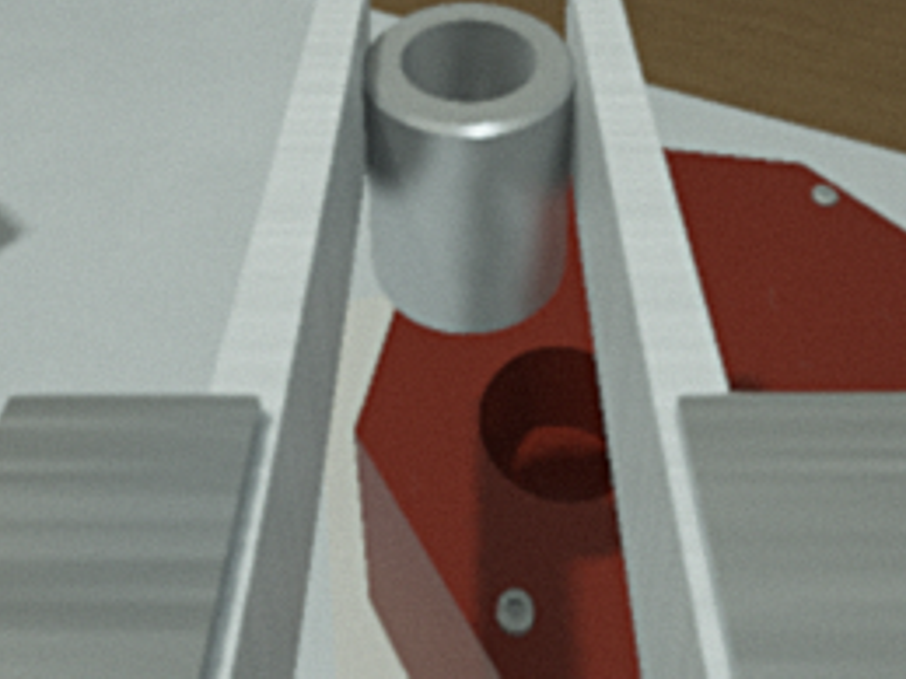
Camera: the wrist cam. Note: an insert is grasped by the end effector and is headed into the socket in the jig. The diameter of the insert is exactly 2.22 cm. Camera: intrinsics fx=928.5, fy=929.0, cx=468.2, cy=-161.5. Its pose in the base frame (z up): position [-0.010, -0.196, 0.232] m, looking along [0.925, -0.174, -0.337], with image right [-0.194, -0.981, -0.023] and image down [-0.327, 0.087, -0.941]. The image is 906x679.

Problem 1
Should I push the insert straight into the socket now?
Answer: Not yet. Swing the insert's tail end 3° farther from the camera, pivoting on its leading end. Shift the insert 0.0118 m right and 0.0135 m farther from the camera. Then push it straight in.
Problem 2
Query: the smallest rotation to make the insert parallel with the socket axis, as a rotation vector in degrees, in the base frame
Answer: [-1, 3, 0]
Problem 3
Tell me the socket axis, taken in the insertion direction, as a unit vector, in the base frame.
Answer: [0.00, 0.00, -1.00]
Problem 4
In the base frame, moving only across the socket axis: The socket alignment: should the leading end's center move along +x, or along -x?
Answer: +x
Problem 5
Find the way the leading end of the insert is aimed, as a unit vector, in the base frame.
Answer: [0.05, 0.01, -1.00]
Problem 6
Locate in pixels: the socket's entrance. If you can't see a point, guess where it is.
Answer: (562, 417)
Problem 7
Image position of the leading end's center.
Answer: (468, 248)
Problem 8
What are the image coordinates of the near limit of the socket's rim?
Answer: (567, 503)
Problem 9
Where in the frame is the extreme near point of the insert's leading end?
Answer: (463, 333)
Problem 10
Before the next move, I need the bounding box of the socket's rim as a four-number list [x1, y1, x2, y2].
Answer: [478, 346, 648, 502]
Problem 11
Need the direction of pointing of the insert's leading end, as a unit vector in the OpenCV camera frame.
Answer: [0.00, 0.92, 0.38]
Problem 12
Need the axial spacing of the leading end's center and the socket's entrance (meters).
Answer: 0.0432 m
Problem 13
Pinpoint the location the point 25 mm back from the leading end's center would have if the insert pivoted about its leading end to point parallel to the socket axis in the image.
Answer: (463, 60)
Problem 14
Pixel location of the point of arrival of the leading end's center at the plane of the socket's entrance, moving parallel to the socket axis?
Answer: (476, 511)
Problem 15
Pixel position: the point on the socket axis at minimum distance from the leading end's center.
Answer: (566, 170)
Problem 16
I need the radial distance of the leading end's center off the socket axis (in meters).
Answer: 0.0180 m
